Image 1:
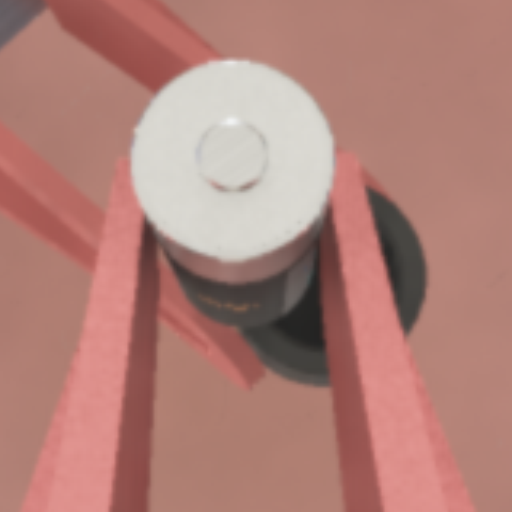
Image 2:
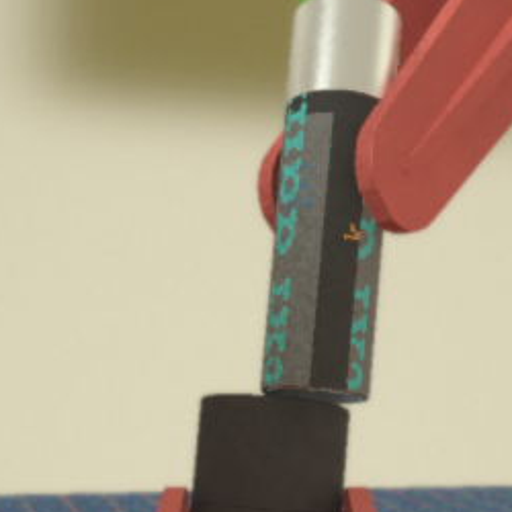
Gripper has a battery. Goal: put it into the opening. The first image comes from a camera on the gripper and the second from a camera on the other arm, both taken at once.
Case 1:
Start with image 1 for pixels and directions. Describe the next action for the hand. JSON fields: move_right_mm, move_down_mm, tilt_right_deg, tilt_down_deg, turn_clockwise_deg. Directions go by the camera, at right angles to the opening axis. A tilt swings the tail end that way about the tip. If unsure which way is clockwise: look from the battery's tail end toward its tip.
{"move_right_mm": 11.1, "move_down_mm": 2.0, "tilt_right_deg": 0, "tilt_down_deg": 0, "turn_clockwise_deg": 0}

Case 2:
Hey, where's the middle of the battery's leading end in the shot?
(243, 258)

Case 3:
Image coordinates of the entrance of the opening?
(327, 274)

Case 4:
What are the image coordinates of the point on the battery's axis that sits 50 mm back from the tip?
(236, 188)

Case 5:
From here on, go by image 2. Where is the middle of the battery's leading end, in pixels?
(314, 396)

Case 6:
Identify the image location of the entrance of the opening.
(275, 404)

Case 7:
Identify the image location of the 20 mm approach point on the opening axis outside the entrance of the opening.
(285, 292)

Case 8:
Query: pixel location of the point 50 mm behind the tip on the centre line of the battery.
(340, 105)

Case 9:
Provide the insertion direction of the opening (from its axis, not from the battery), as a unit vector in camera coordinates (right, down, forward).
[-0.09, 0.99, -0.06]

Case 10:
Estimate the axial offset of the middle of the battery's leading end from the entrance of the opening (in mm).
0.7 mm

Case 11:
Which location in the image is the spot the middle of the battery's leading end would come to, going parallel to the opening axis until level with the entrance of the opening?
(313, 401)

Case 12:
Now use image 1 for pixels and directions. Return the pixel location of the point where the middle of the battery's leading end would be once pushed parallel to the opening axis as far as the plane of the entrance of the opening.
(243, 259)
